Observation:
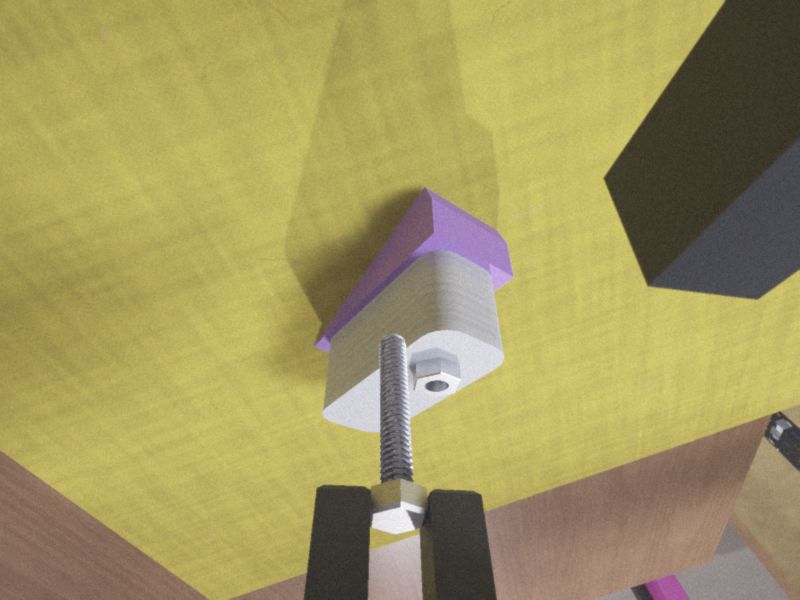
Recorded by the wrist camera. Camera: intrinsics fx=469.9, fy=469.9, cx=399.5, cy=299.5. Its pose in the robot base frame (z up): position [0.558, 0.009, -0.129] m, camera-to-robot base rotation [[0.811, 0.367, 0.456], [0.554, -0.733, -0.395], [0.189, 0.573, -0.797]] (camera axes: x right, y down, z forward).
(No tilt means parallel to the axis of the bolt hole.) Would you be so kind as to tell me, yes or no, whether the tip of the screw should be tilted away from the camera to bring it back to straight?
No
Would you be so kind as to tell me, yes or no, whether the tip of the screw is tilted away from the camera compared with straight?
Yes
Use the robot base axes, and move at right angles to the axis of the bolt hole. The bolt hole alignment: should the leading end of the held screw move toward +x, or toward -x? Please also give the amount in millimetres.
+x, 27.2 mm
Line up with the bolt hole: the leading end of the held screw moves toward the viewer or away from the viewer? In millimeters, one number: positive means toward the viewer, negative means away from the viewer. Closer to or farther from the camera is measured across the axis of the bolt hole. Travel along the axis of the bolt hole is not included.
-30.2
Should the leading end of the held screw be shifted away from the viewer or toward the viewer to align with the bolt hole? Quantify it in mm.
away, 30.2 mm
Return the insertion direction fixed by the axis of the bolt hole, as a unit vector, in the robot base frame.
[0.00, 0.33, -0.95]
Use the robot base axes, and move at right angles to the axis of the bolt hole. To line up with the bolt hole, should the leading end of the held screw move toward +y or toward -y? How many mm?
-y, 16.1 mm
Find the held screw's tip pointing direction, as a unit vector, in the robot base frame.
[0.08, 0.16, -0.98]
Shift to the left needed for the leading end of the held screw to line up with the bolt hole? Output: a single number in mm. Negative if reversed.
-10.9
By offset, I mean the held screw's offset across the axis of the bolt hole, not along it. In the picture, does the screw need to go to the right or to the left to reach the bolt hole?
It needs to go to the right.
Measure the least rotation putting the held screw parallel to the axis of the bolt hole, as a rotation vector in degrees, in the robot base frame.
[10, 4, 2]
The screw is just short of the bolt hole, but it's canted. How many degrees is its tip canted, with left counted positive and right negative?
+2.4°
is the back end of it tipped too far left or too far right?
right
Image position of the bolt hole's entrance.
(436, 386)
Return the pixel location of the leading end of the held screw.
(392, 342)
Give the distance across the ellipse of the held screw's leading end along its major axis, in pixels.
25 px
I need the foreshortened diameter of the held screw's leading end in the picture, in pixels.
18 px
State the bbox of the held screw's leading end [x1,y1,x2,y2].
[379, 333, 405, 350]
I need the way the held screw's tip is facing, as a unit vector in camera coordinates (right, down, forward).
[-0.03, -0.65, 0.76]
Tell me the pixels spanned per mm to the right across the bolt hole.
3.5
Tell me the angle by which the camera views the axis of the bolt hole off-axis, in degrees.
61.8 degrees
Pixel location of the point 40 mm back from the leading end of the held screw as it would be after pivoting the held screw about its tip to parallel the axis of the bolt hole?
(389, 534)
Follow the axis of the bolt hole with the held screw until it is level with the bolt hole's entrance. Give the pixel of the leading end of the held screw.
(392, 324)
